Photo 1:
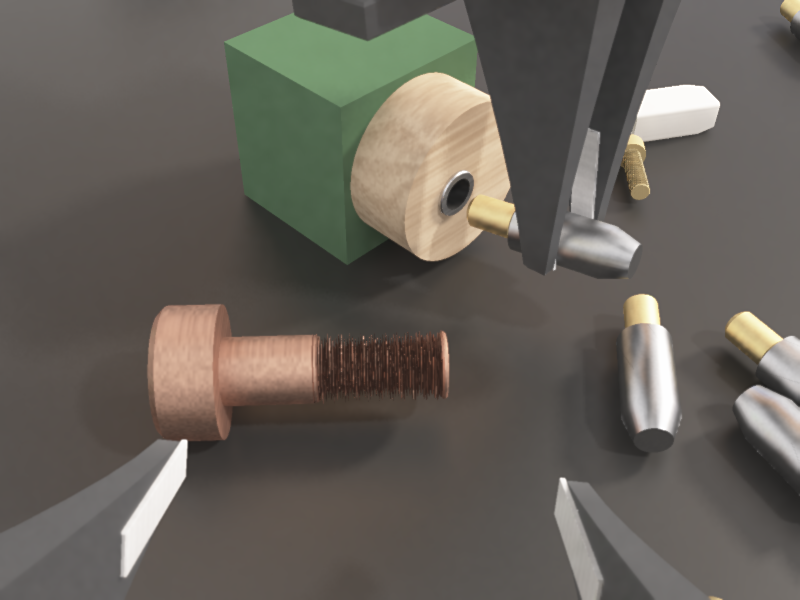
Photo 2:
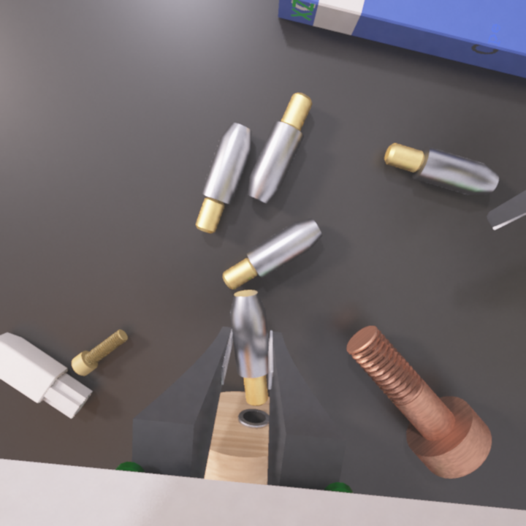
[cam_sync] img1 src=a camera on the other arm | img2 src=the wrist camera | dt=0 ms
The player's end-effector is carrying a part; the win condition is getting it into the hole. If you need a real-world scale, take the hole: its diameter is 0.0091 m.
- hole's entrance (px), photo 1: (458, 194)
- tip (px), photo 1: (472, 209)
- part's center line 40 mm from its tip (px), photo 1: (617, 255)
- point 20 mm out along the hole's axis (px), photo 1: (517, 228)
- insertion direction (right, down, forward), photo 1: [-0.71, -0.49, 0.51]
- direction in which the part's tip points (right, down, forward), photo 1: [-0.83, -0.33, 0.45]
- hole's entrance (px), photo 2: (254, 416)
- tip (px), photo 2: (257, 401)
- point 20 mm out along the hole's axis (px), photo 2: (259, 368)
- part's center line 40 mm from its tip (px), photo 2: (247, 305)
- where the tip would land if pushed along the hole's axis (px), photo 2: (256, 415)
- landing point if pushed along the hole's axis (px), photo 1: (456, 199)
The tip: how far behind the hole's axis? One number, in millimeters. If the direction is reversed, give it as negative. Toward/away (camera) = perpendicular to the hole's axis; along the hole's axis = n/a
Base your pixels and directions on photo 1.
1
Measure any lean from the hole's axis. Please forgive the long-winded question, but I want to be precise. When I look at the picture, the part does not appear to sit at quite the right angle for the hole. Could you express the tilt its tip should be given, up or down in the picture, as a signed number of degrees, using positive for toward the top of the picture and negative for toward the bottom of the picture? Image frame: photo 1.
+11.1°
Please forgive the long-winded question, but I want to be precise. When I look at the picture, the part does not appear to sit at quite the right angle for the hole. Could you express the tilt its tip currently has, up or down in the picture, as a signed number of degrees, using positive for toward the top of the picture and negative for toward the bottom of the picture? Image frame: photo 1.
-11.1°
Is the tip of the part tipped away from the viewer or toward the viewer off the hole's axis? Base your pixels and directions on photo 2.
away
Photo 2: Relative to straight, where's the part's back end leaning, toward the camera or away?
It's leaning toward the camera.
